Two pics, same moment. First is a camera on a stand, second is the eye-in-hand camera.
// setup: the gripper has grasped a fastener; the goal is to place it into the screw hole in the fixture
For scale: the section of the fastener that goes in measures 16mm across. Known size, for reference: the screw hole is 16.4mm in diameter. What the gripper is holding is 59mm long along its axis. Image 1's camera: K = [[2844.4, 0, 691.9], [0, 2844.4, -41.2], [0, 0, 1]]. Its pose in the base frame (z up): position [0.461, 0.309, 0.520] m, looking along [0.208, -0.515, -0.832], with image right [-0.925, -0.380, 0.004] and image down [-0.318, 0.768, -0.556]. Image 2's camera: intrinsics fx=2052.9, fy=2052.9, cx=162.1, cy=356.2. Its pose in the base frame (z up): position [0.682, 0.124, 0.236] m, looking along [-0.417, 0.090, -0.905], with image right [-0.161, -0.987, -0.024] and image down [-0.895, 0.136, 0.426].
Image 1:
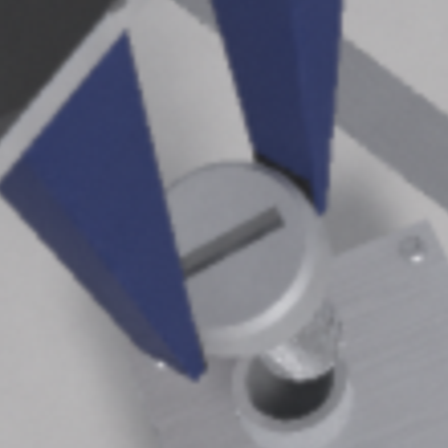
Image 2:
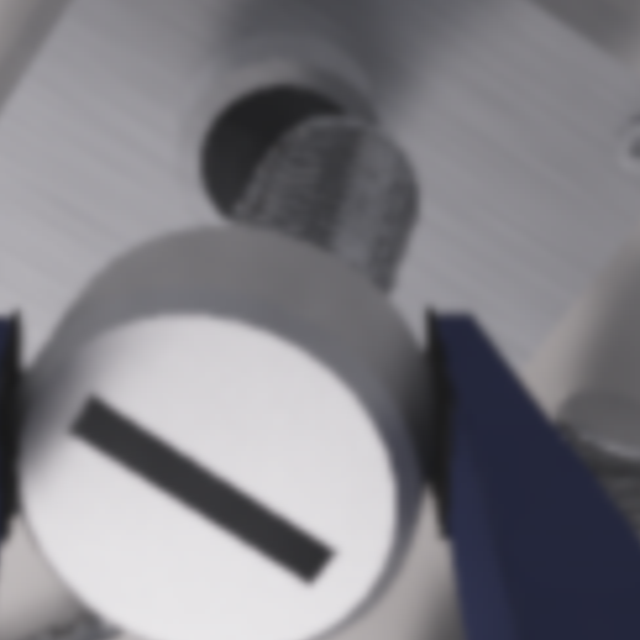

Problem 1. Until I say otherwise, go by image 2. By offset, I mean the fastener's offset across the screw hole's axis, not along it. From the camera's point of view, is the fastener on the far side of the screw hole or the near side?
The far side
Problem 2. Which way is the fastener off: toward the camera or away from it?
Away from the camera, 1 mm.
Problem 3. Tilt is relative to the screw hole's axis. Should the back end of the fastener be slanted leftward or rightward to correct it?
It should be slanted rightward.
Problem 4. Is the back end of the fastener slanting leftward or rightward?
It slants leftward.
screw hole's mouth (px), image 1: (289, 379)
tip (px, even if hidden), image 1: (303, 339)
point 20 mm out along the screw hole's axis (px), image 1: (276, 330)
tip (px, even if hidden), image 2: (340, 191)
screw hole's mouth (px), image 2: (281, 163)
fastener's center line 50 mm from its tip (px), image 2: (229, 432)
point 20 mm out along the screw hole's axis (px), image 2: (287, 239)
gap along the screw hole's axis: 7 mm
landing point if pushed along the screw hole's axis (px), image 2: (336, 165)
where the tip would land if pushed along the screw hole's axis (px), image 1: (307, 356)
